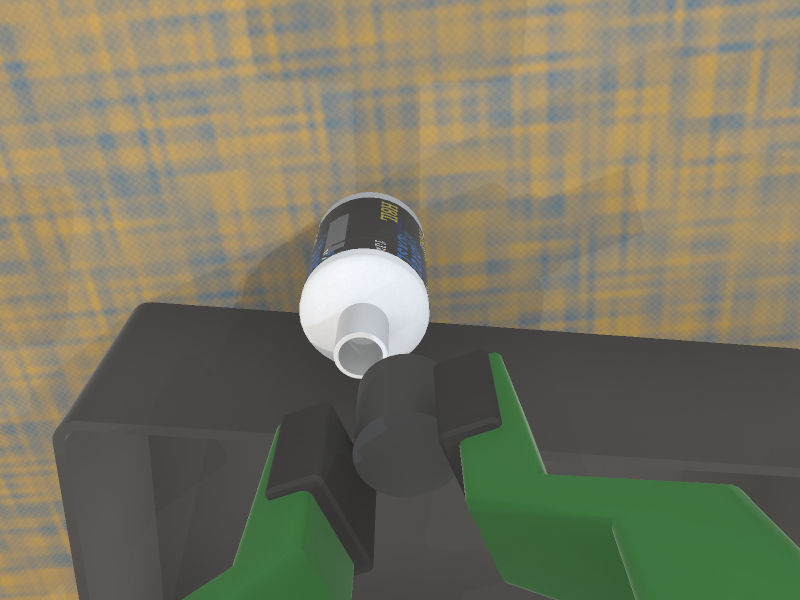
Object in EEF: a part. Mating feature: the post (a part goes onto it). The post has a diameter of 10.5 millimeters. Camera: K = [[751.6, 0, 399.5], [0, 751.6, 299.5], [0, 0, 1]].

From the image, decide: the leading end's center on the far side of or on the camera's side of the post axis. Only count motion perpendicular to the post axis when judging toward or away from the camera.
camera's side

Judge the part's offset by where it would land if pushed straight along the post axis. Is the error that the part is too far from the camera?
No

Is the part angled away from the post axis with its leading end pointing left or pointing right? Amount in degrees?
0°
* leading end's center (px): (406,394)
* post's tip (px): (360,356)
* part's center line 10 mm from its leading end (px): (407,432)
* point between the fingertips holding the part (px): (403,429)
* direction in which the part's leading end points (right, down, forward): [0.00, -0.47, 0.88]
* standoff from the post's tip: 22 mm
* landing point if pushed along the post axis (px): (405,327)
